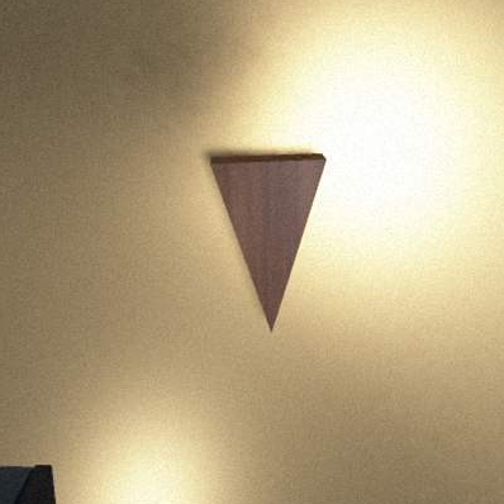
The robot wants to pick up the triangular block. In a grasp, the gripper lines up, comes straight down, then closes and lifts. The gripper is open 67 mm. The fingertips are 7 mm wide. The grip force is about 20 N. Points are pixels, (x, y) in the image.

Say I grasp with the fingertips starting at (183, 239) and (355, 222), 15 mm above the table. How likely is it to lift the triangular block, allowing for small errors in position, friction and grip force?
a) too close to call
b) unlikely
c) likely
a
